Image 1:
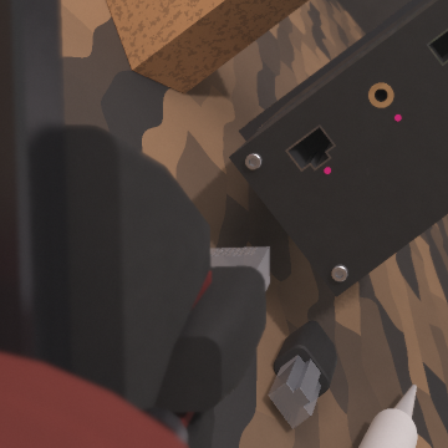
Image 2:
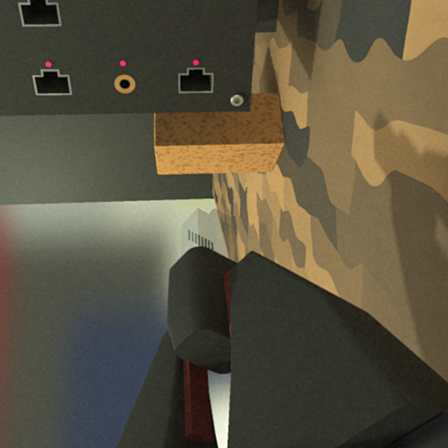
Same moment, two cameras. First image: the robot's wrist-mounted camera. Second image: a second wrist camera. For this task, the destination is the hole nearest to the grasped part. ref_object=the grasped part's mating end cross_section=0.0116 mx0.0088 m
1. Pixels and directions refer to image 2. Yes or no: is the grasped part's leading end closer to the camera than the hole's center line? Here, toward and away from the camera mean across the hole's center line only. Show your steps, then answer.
Image 2: tip at [208, 226], hole at [195, 83]
Image 1: tip at [237, 265], hole at [310, 148]
Let g be the gap along the axis, d the offset away from image 2's camera, and s the offset to the right in image 2
s ≈ -0.2 mm
In image 2 it looks 34.7 mm out along the axis: 0.44 g + 0.9 d = 34.7
In image 1 it looks 1.1 mm across the axis (right is positive): -0.97 d - 0.24 s = 1.1
Solving: g = 81.1 mm, d = -1.1 mm
Answer: Yes

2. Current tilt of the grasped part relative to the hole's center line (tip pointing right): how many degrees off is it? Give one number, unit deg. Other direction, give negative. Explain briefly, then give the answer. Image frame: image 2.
Tip at [208, 226]
30 mm back along its center line: [213, 330]
If it were straight, that would be at [218, 330]
The difference has a component of 5.4 px left
At about 5.14 px/mm, that's 5.4 / 5.14 = 1.1 mm
Its rear end leans asin(1.1 / 30) = 2° that way, so its tip points right
Answer: 2

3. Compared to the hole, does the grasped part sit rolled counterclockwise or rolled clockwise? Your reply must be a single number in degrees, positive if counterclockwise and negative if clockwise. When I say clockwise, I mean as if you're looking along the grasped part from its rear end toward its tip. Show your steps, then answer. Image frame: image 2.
Across its tip, its midline runs from [189, 215] to [227, 236]
Matched to the hole, that would run from [184, 226] to [232, 226]
So it's rolled about 36° clockwise
Answer: -36

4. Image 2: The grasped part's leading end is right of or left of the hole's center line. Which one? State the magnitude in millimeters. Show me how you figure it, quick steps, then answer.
Tip at [208, 226], hole at [195, 83]
Gap along the axis ≈ 81.2 mm
Pushed straight in, it lands at [195, 80]
Its miss has a component of 0.5 px left
Scale that way ≈ 2.65 px/mm
Offset = 0.5 / 2.65 = 0.2 mm
Answer: 0.2 mm left
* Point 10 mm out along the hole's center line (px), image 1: [304, 156]
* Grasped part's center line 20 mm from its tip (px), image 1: [204, 318]
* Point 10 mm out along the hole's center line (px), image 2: [197, 95]
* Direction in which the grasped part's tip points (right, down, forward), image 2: [-0.04, -0.55, 0.83]
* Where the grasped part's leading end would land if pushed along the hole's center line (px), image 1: [313, 150]

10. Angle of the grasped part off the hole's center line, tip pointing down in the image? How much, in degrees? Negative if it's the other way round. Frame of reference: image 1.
1
